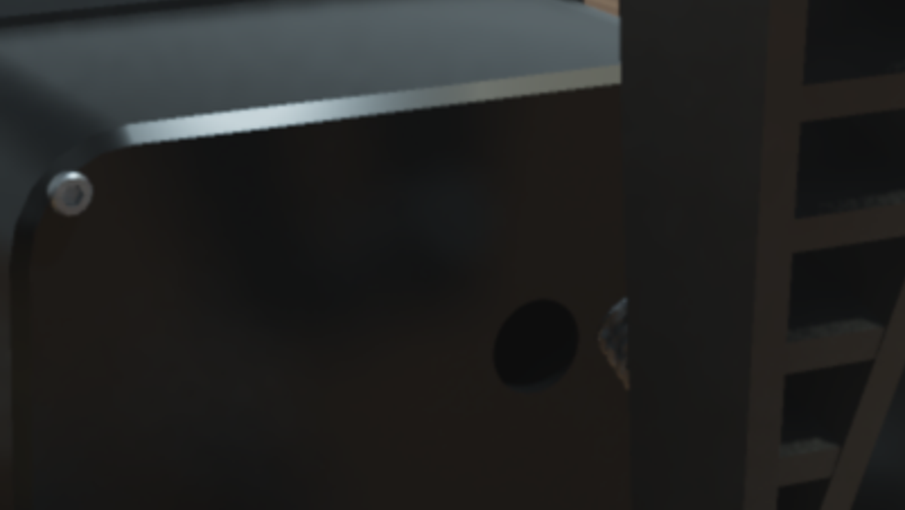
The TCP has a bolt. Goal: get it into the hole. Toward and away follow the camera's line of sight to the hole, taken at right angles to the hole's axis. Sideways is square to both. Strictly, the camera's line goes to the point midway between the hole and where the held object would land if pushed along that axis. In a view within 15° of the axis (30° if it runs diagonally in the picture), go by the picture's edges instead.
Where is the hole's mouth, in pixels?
[536, 346]

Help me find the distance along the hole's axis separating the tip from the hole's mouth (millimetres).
17.8 mm

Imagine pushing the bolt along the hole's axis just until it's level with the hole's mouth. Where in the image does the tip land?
[542, 264]

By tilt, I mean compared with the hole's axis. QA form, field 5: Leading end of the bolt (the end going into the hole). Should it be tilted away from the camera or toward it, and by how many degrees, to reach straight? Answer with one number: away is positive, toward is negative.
19°

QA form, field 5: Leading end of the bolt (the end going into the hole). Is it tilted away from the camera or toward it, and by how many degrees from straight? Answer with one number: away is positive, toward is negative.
-19°

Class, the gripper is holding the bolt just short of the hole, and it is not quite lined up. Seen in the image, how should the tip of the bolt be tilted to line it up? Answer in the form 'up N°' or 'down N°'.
down 24°

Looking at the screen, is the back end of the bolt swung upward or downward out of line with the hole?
downward

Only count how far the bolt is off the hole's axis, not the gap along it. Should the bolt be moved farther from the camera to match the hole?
Yes

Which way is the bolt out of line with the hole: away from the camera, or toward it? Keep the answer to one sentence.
It is out of line toward the camera.
